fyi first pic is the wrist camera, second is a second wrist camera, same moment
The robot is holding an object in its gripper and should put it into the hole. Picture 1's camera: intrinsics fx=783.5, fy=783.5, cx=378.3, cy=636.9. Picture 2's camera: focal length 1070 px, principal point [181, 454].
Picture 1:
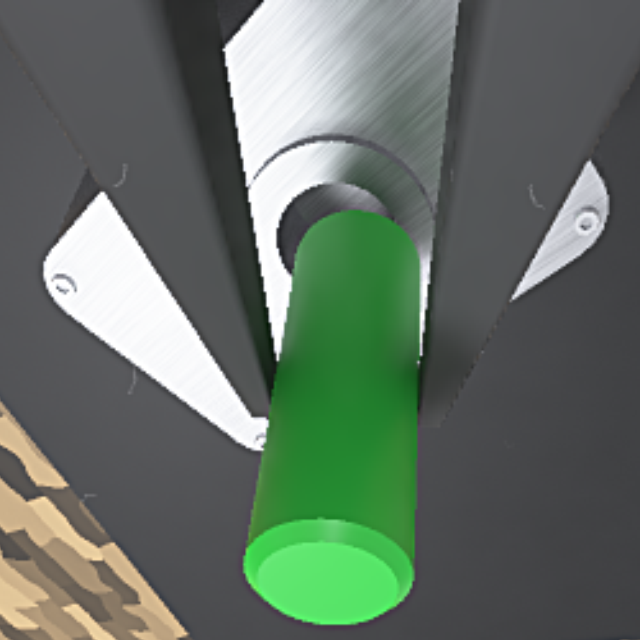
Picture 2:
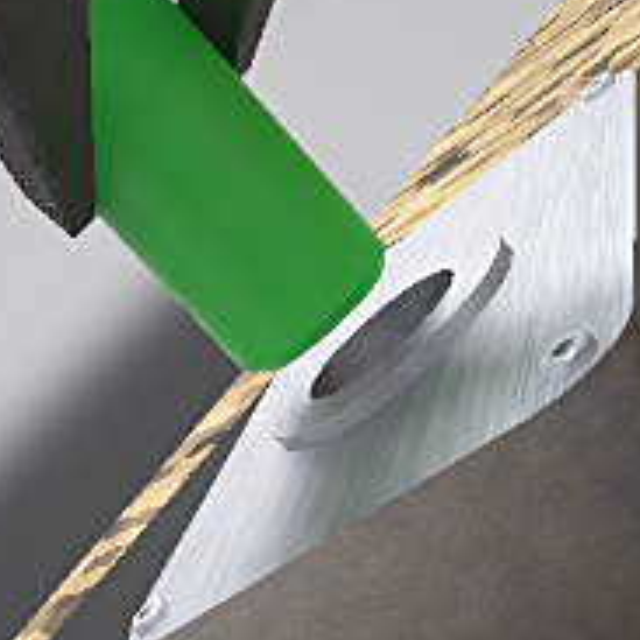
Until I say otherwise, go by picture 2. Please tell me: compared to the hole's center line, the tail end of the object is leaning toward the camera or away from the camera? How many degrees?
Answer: 0°
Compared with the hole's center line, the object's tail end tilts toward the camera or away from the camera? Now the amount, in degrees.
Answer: 0°
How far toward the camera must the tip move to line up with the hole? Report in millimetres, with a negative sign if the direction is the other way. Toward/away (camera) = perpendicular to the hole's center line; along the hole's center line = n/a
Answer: -1.8
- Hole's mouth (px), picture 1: [338, 245]
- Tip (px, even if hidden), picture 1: [358, 266]
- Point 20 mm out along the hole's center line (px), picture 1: [330, 313]
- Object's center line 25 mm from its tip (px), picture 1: [350, 356]
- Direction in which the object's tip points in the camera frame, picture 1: [0.04, -0.85, 0.53]
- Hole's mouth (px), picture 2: [379, 333]
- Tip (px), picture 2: [323, 319]
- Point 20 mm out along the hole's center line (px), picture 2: [271, 214]
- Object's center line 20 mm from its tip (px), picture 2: [212, 197]
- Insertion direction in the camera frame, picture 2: [0.69, 0.70, 0.18]
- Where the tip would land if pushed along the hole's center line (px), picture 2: [358, 357]
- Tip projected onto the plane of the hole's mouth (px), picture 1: [360, 245]
